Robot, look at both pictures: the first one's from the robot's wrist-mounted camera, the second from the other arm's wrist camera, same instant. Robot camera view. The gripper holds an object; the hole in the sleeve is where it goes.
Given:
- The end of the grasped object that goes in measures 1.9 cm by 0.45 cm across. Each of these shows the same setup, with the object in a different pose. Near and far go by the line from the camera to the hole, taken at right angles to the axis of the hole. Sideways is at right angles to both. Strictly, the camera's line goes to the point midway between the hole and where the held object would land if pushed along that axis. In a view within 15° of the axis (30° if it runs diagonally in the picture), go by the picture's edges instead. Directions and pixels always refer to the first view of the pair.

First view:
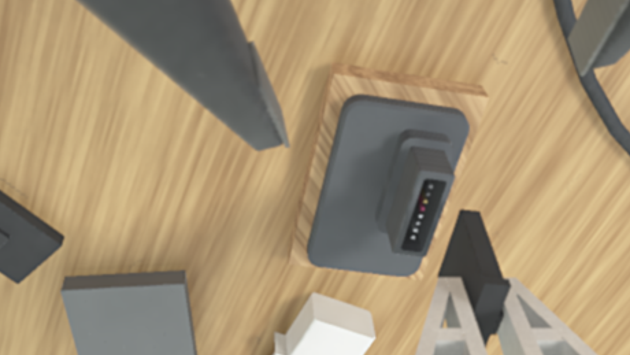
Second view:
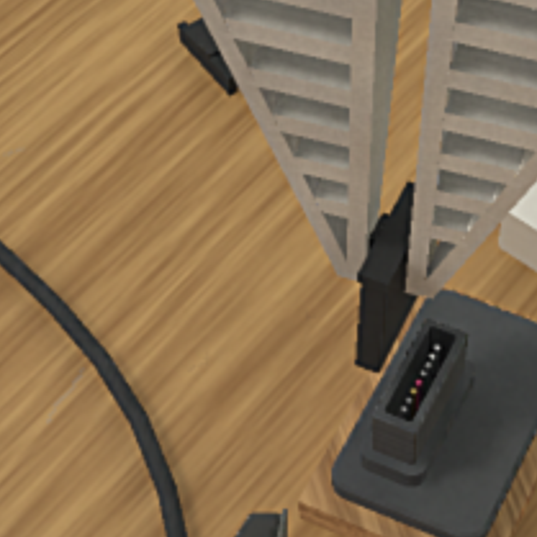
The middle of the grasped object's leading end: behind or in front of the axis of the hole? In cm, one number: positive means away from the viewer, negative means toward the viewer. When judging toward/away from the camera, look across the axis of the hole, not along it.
0.55
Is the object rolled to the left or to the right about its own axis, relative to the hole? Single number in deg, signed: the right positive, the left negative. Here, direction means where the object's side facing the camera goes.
-2.5

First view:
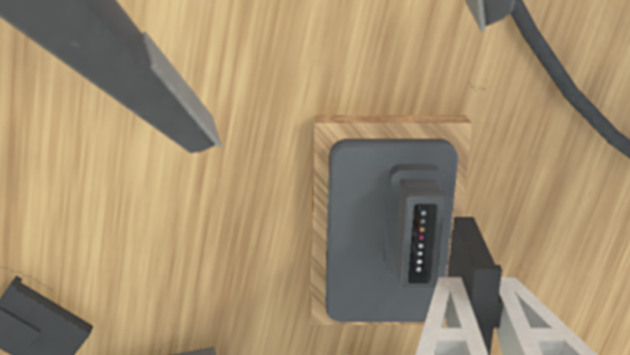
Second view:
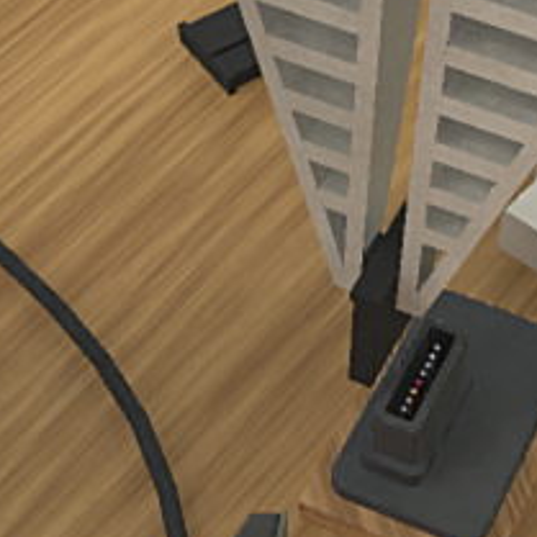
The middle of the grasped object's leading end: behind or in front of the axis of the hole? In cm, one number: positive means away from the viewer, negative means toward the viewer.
0.49
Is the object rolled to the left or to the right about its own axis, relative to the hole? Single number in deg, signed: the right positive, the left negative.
0.0

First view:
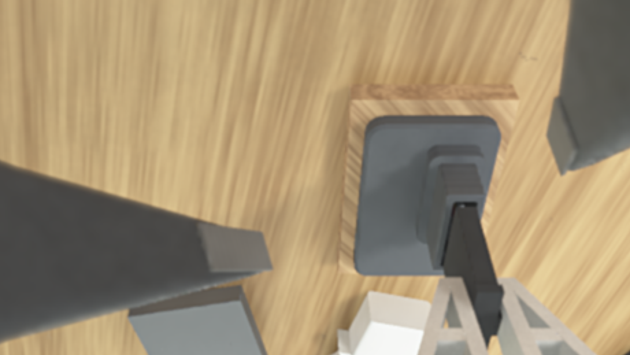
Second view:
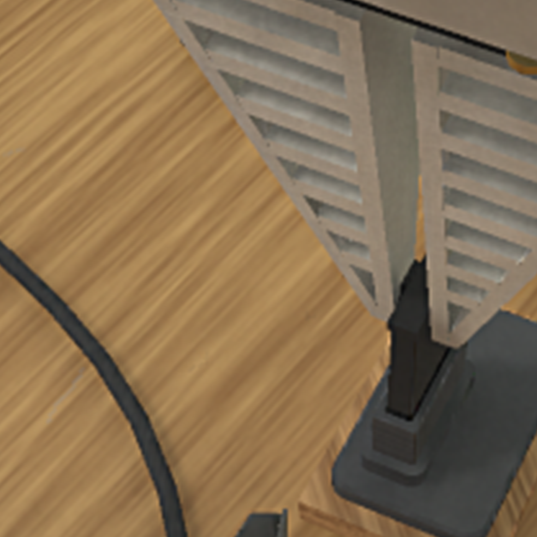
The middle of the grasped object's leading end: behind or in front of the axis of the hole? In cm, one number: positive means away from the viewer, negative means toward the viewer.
0.00
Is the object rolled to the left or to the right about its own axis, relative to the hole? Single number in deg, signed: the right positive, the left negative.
0.0

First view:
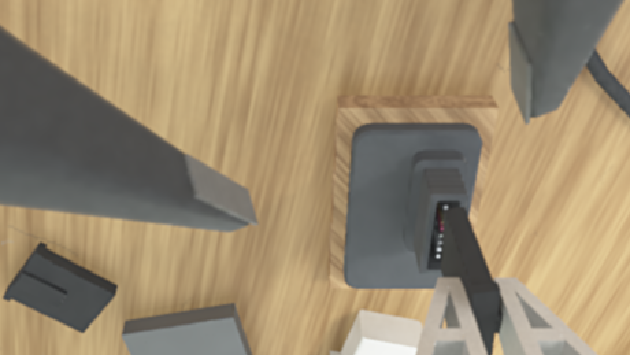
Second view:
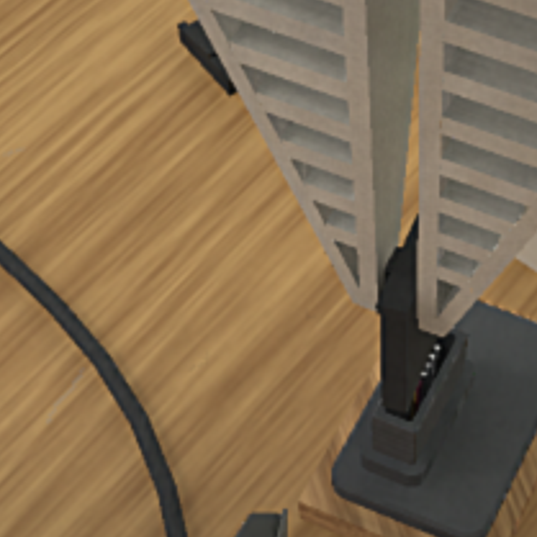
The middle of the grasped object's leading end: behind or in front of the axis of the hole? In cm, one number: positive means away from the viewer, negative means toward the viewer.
-0.27
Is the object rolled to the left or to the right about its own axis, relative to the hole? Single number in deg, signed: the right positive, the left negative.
-6.5

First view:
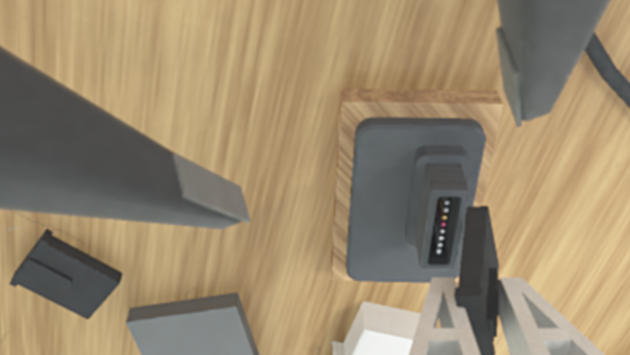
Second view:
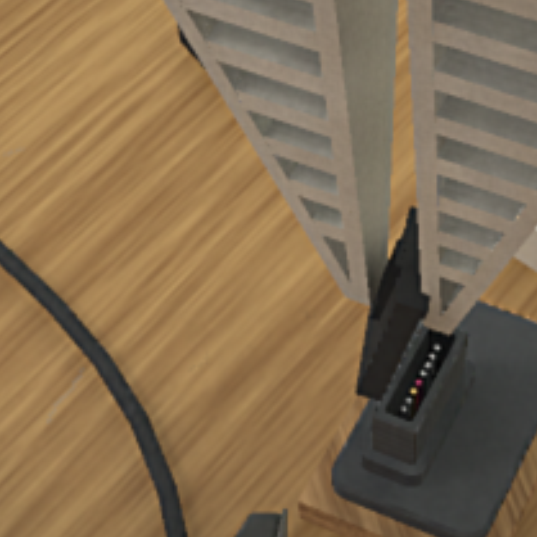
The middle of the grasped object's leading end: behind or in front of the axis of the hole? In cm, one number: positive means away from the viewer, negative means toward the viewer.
-0.12
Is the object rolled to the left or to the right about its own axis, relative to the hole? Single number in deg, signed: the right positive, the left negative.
-17.1

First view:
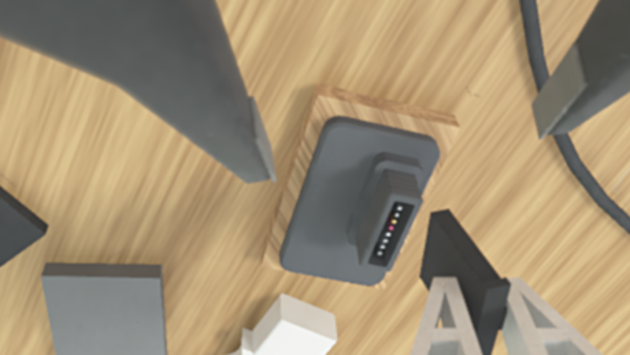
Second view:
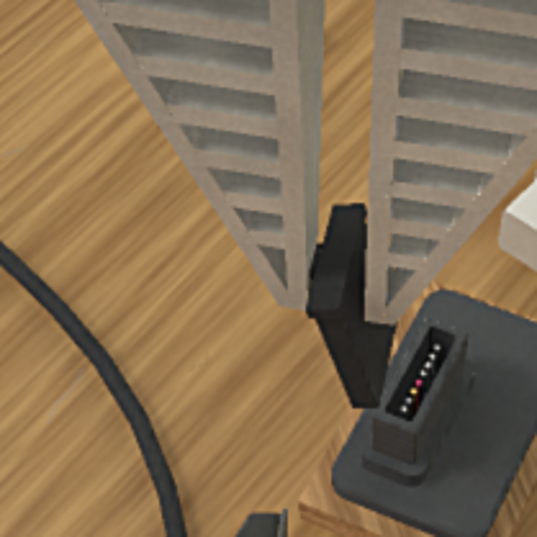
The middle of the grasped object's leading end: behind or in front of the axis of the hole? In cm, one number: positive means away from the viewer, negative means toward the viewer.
-0.63
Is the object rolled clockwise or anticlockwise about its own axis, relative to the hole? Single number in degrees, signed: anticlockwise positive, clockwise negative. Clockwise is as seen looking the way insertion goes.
15.0
